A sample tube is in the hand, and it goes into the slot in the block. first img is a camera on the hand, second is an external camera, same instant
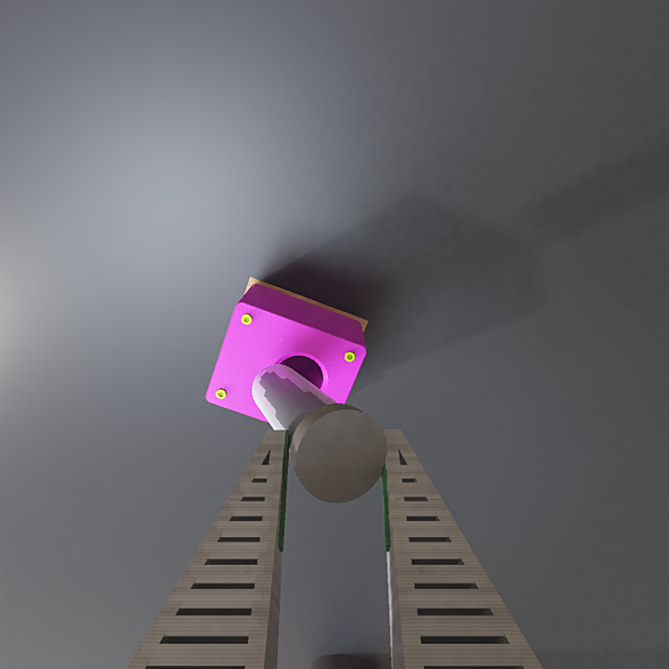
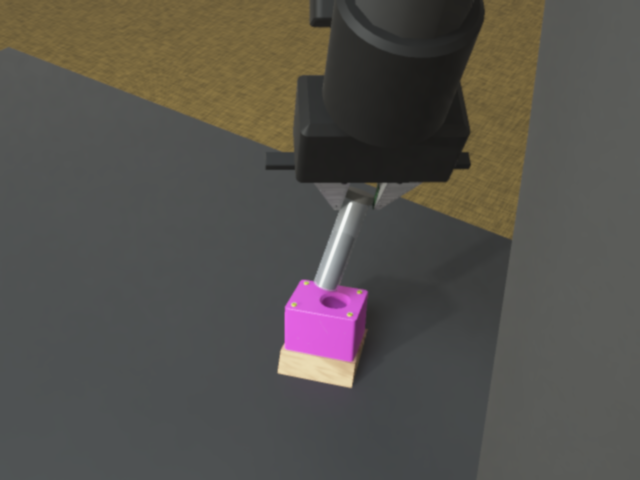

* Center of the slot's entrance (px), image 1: [298, 380]
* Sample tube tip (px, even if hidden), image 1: [276, 388]
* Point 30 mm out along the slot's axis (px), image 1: [292, 415]
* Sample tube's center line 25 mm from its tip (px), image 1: [292, 405]
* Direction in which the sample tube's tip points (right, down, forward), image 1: [-0.31, -0.11, 0.94]
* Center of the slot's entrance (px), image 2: [335, 300]
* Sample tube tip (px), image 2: [325, 286]
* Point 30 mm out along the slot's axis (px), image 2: [337, 263]
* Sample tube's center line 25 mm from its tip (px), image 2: [337, 254]
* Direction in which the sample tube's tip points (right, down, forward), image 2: [-0.33, 0.92, 0.23]
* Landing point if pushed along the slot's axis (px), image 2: [324, 299]
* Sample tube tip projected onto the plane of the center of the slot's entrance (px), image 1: [279, 377]
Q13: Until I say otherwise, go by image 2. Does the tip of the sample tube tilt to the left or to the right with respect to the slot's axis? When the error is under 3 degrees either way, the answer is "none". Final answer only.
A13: Left
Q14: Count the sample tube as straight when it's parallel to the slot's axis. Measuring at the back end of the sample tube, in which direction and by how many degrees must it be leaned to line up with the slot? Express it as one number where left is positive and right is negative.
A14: +17°
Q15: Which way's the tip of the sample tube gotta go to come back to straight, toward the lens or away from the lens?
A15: Away
